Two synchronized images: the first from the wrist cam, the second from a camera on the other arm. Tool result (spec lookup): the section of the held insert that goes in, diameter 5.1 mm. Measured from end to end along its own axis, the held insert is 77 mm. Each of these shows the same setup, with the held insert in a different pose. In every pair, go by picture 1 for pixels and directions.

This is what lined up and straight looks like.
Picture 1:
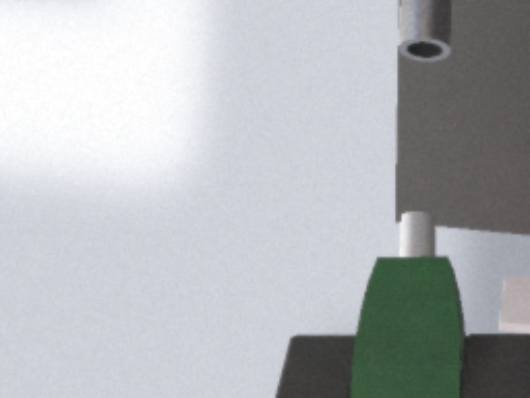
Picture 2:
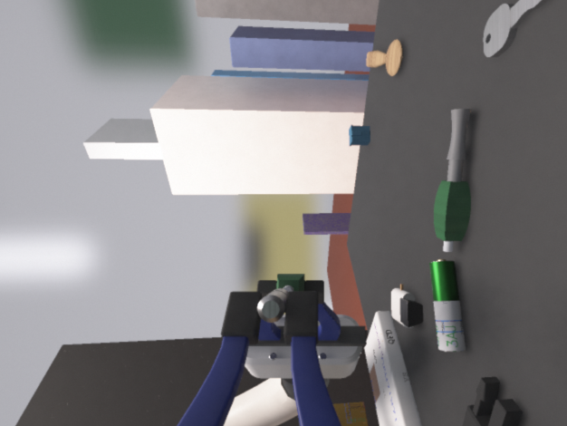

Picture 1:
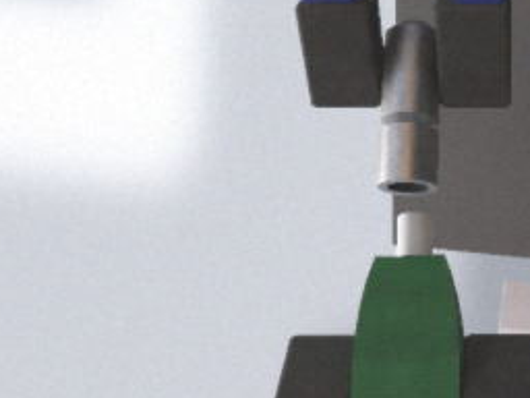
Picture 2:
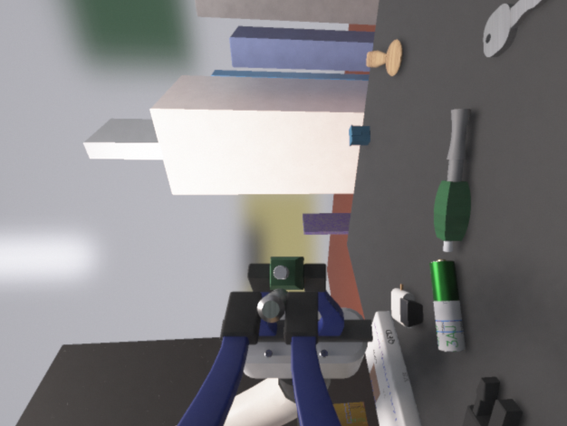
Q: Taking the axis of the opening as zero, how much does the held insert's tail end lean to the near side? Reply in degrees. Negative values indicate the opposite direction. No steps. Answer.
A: 3

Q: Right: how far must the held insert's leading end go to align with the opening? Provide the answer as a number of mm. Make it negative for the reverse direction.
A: -1

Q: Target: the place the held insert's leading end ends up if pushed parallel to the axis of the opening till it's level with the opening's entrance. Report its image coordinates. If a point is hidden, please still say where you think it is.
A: [415, 205]

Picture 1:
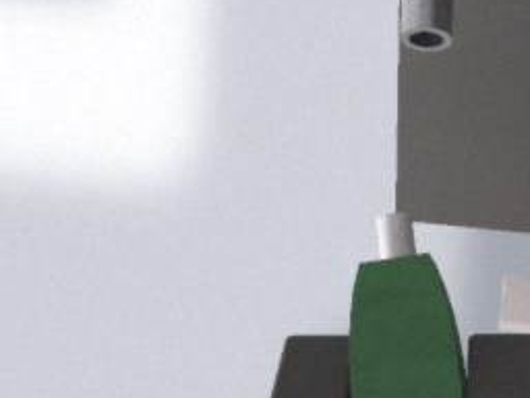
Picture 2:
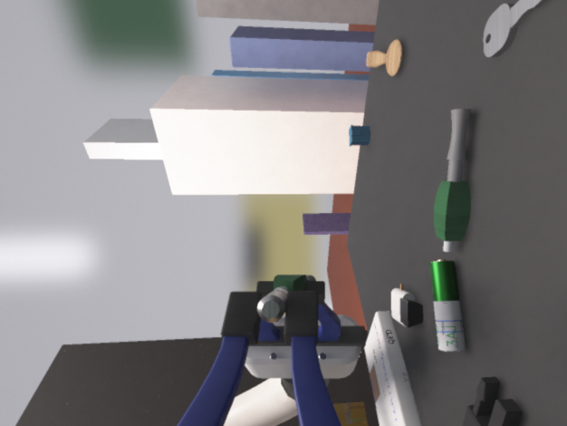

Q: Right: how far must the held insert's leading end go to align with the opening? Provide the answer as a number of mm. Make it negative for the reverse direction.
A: 4

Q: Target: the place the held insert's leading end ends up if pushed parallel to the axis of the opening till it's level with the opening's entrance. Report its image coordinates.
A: [402, 38]

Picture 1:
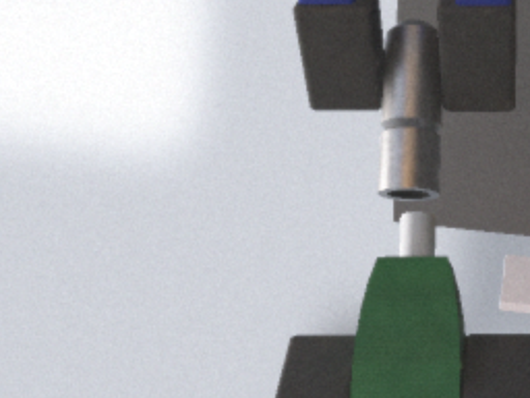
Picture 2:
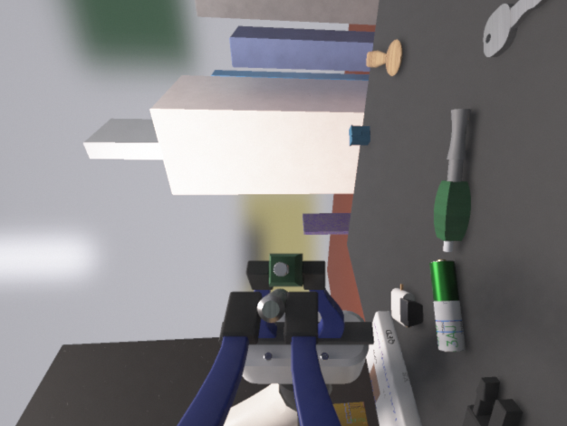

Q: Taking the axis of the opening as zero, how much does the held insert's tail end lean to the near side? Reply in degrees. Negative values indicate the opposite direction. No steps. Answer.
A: 3

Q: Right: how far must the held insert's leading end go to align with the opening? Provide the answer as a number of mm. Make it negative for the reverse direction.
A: -1

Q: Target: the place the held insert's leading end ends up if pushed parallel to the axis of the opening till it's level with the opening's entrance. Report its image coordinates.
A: [418, 211]

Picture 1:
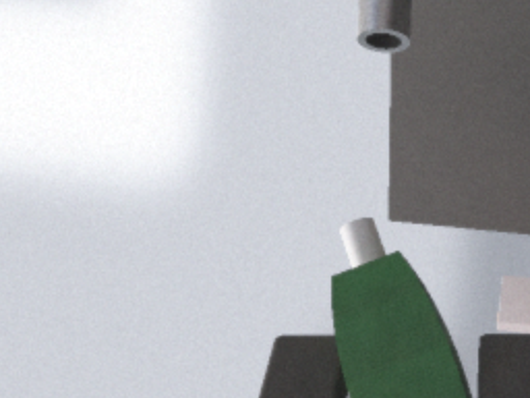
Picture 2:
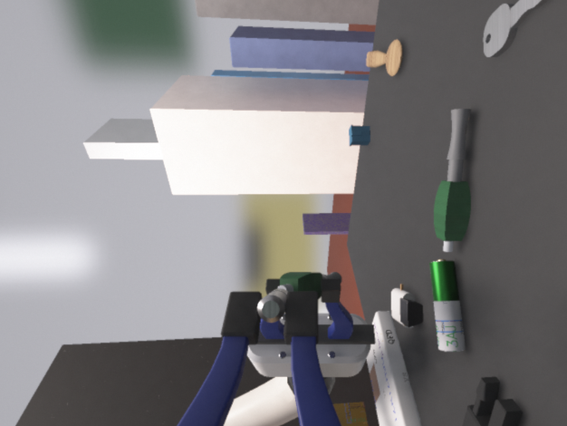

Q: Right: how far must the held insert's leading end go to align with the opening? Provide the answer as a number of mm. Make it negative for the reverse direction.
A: 3

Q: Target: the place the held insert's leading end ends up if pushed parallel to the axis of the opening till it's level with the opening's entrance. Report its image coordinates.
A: [367, 42]

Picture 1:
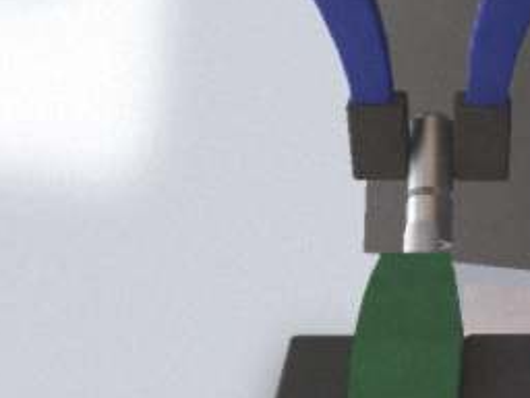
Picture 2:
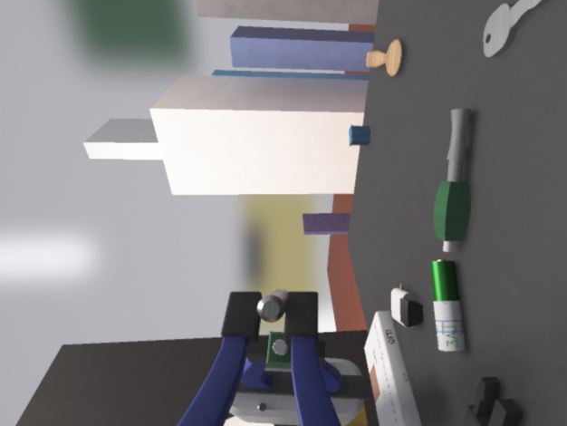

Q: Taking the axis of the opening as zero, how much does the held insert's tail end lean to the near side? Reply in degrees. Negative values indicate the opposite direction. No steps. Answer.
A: 18

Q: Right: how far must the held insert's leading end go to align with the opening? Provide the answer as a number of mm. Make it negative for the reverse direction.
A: 1

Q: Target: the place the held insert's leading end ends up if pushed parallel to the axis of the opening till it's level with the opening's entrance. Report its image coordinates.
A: [422, 222]
